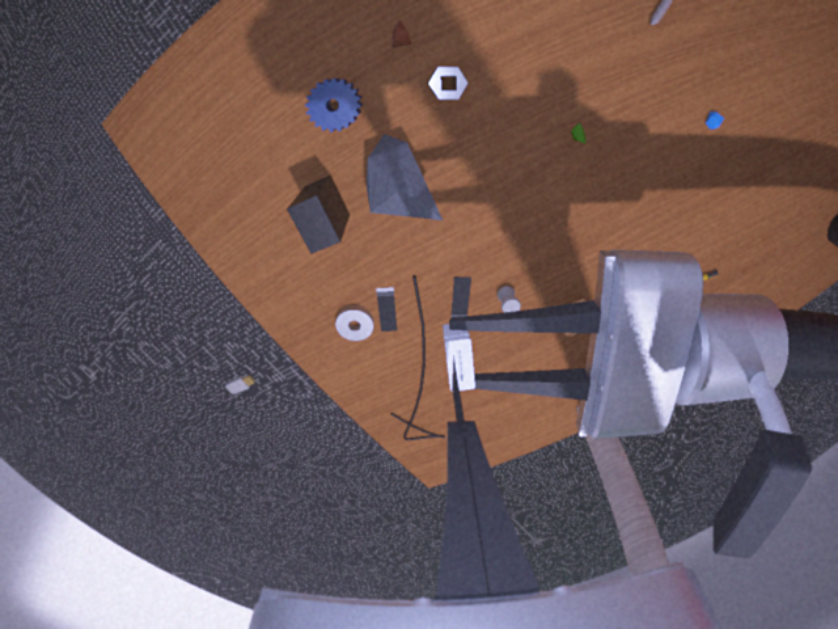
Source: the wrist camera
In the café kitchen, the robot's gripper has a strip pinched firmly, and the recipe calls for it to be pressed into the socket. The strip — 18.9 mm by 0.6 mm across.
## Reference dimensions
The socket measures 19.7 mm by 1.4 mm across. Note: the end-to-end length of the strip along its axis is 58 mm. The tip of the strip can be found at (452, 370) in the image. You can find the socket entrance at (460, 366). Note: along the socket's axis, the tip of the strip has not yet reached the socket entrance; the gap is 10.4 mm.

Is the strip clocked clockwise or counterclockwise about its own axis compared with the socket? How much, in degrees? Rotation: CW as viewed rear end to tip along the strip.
Clockwise, 8.3 deg
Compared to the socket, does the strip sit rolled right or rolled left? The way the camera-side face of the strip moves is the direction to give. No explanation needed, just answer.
Right
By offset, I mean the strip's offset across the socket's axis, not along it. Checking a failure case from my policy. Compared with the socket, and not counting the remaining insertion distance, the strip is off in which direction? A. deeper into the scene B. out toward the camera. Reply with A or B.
B
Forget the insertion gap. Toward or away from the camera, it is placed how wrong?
Too much toward the camera
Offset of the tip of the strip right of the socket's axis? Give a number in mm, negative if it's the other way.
-5
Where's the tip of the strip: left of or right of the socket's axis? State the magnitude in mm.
Left, 5 mm
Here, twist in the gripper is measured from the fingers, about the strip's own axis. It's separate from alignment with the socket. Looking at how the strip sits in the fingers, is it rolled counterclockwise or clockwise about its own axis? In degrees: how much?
Clockwise, 0.5 deg
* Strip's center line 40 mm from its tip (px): (459, 416)
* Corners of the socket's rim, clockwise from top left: (457, 350), (460, 350), (463, 380), (460, 380)
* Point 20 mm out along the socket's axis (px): (464, 385)
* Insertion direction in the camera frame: [0.00, -0.38, 0.92]
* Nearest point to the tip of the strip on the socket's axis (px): (462, 375)
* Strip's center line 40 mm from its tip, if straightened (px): (459, 416)
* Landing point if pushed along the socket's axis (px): (451, 361)
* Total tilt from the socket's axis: 0.0 deg
